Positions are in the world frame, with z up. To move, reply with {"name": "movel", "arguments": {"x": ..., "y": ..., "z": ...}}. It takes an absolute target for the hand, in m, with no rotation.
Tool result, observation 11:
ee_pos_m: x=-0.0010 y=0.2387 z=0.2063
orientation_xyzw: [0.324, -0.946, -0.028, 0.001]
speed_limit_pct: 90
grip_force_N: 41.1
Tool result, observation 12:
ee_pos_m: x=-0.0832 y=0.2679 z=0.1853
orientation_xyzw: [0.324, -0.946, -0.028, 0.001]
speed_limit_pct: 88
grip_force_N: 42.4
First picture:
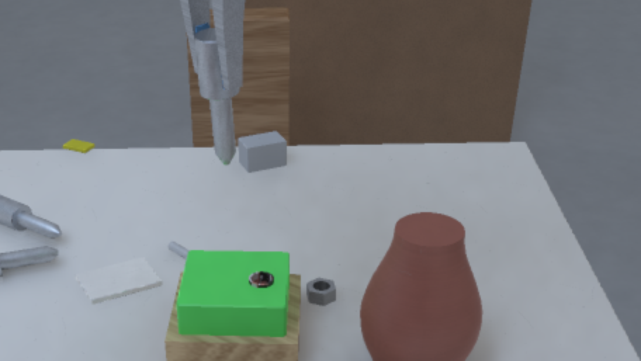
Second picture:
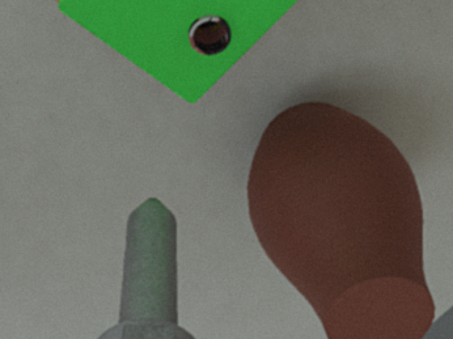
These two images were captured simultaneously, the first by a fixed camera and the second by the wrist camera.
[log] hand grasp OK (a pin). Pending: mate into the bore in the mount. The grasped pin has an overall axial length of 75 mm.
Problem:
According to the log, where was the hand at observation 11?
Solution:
x=-0.0010 y=0.2387 z=0.2063
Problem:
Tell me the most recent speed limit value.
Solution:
88%
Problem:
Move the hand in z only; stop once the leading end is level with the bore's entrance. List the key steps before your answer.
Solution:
Now at x=-0.0832 y=0.2679 z=0.1853
Move by x=0.0000 y=0.0000 z=-0.0885
x: -0.0832 + 0.0000 = -0.0832
y: 0.2679 + 0.0000 = 0.2679
z: 0.1853 - 0.0885 = 0.0968
Answer: {"name": "movel", "arguments": {"x": -0.0832, "y": 0.2679, "z": 0.0968}}
